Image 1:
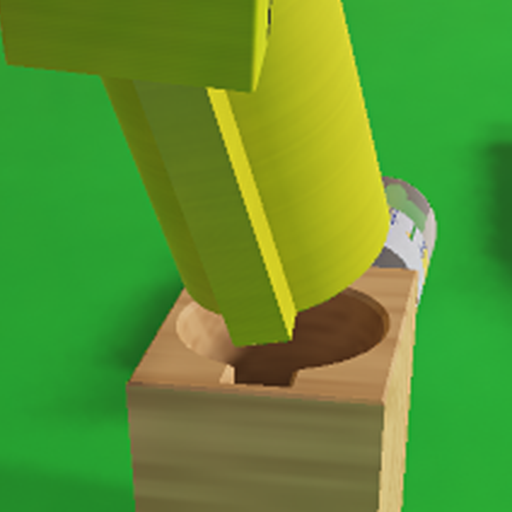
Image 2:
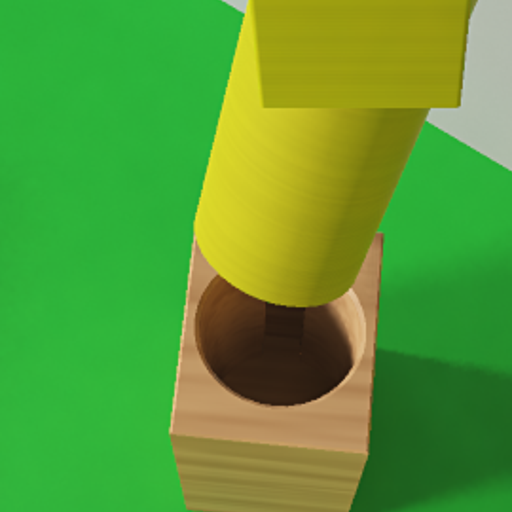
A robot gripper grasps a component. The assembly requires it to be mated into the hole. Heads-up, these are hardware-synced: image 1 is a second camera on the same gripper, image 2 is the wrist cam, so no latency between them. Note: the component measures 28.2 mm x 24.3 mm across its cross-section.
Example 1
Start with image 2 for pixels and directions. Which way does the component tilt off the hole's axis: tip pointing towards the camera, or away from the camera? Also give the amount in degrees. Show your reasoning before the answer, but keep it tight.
If it were straight, the component would be seen about 31° from end-on
It's seen about 50° from end-on
Its top leans 50 - 31 = 19° away from the camera, so its tip points towards the camera
=> Towards, 19 deg

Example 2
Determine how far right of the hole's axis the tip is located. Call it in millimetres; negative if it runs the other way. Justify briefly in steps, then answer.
Tip at [277, 246], hole at [281, 328]
Gap along the axis ≈ 12.1 mm
Pushed straight in, it lands at [275, 287]
Its miss has a component of 7.4 px left
Scale that way ≈ 6.5 px/mm
Offset = 7.4 / 6.5 = 1.1 mm
=> -1.1

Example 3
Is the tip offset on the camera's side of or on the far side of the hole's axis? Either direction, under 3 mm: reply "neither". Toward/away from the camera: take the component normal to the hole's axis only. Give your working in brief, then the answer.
Image 2: tip at [277, 246], hole at [281, 328]
Image 1: tip at [284, 247], hole at [282, 321]
Let g be the gap along the axis, d the offset away from image 2's camera, and s the offset to the right in image 2
s ≈ -1.1 mm
In image 2 it looks 11.5 mm out along the axis: 0.44 g + 0.9 d + 0.01 s = 11.5
In image 1 it looks 8.1 mm out along the axis: 0.91 g - 0.41 d + 0.06 s = 8.1
Solving: g = 12.1 mm, d = 6.9 mm
=> Far side

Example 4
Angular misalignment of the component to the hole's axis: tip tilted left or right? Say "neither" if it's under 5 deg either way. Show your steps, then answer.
Tip at [277, 246]
20 mm back along its center line: [317, 128]
If it were straight, that would be at [281, 160]
The difference has a component of 34.1 px right
At about 7.97 px/mm, that's 34.1 / 7.97 = 4.3 mm
Its top leans asin(4.3 / 20) = 12° that way, so its tip points left
=> Left
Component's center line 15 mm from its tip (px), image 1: [248, 133]
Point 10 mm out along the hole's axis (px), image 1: [282, 242]
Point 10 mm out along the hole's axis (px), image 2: [282, 297]
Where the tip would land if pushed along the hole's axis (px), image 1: [283, 346]
